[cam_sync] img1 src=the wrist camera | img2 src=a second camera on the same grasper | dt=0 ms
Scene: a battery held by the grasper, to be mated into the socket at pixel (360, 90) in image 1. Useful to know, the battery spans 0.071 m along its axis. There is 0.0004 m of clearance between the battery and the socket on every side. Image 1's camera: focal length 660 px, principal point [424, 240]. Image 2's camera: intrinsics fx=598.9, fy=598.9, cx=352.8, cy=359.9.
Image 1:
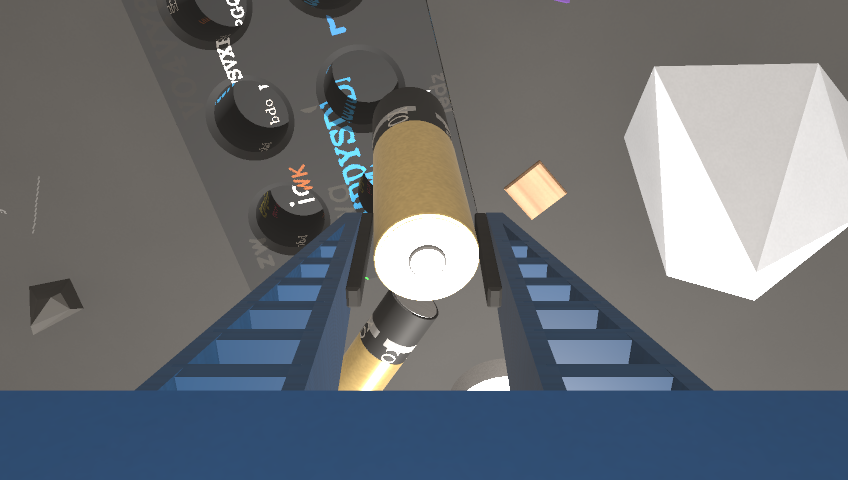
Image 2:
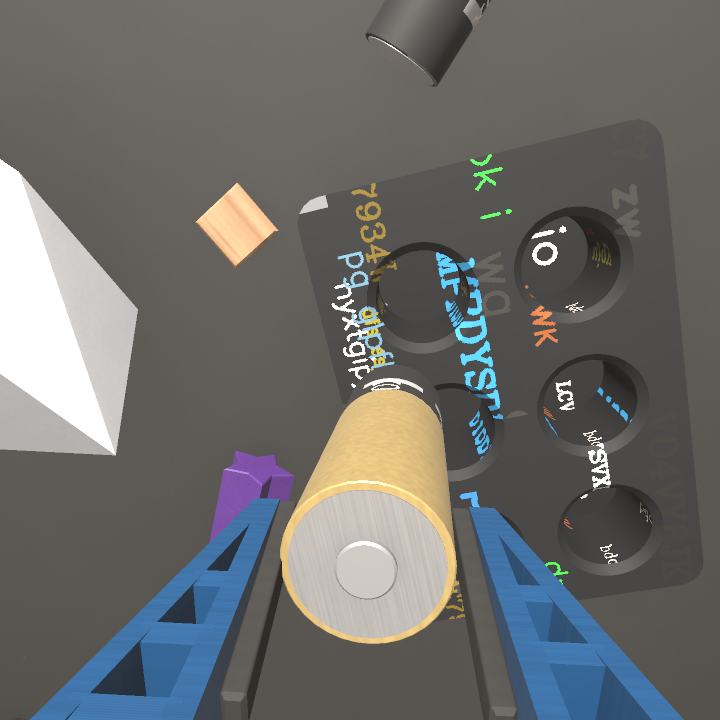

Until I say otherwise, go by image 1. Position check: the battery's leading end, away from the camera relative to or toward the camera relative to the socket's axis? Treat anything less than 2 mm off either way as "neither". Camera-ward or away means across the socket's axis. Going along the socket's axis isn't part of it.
away
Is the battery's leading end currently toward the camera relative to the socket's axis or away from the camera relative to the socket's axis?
away
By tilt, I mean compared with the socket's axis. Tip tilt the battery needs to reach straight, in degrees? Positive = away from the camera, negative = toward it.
+5°
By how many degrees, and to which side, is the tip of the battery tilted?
3° to the left
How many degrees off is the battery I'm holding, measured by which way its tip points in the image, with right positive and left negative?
-3°
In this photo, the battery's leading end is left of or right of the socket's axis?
right
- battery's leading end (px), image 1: [409, 121]
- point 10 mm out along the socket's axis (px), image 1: [358, 99]
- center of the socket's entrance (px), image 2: [450, 433]
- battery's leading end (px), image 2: [394, 408]
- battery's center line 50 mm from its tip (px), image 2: [379, 496]
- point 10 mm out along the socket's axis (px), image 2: [454, 450]
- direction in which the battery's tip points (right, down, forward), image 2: [0.12, -0.19, 0.98]
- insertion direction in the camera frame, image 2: [0.07, -0.27, 0.96]
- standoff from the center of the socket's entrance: 5 mm
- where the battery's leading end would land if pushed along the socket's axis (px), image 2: [394, 400]
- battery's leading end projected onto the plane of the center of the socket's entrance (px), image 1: [409, 116]
